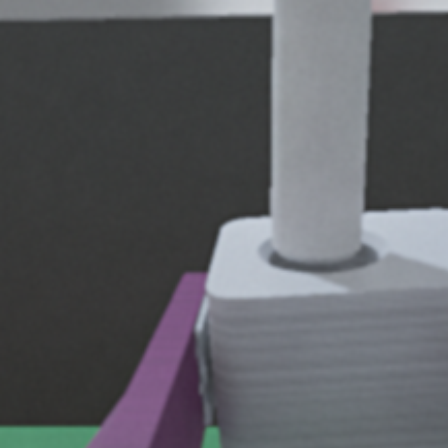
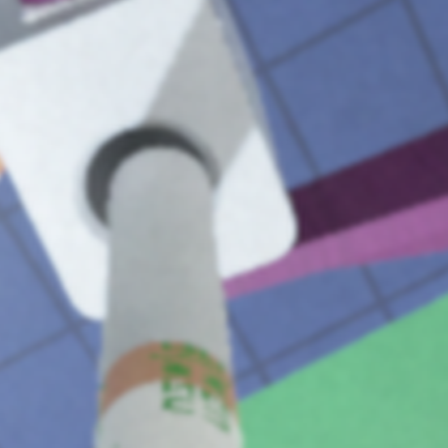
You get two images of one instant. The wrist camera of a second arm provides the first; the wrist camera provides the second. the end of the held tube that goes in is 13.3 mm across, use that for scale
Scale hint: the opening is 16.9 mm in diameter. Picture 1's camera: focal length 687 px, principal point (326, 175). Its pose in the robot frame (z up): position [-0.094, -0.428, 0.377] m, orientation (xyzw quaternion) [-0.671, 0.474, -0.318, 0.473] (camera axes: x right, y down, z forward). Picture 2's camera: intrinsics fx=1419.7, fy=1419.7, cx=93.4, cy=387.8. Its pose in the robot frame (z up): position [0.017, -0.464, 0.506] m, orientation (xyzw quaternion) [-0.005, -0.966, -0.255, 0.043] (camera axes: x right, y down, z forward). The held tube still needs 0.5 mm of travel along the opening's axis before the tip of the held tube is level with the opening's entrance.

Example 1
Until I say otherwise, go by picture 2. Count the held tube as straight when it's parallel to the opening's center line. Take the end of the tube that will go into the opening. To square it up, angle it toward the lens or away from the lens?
Toward the lens

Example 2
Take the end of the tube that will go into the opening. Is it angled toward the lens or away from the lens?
Away from the lens
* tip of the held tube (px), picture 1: (316, 248)
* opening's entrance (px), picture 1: (323, 247)
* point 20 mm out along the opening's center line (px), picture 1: (318, 116)
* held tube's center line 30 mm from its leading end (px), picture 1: (321, 43)
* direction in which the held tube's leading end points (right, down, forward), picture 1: [-0.03, 0.97, 0.25]
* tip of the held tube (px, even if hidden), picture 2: (160, 193)
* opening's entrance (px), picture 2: (147, 189)
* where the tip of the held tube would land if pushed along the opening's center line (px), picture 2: (160, 192)
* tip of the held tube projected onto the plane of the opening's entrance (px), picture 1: (316, 251)

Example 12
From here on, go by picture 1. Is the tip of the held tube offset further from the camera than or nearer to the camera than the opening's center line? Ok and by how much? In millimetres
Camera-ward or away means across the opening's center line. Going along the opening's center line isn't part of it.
nearer, 1.5 mm
